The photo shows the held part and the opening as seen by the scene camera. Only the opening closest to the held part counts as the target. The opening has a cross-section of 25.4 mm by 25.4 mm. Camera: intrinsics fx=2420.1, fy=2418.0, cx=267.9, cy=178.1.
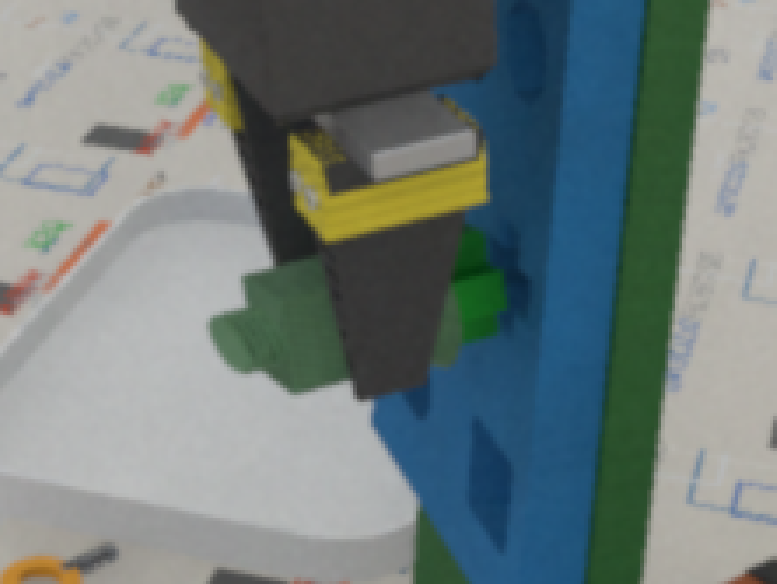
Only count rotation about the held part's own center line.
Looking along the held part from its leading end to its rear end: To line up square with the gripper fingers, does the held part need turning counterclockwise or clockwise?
Counterclockwise

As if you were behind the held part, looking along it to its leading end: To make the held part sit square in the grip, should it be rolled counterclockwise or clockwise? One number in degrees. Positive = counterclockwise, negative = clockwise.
-14.1
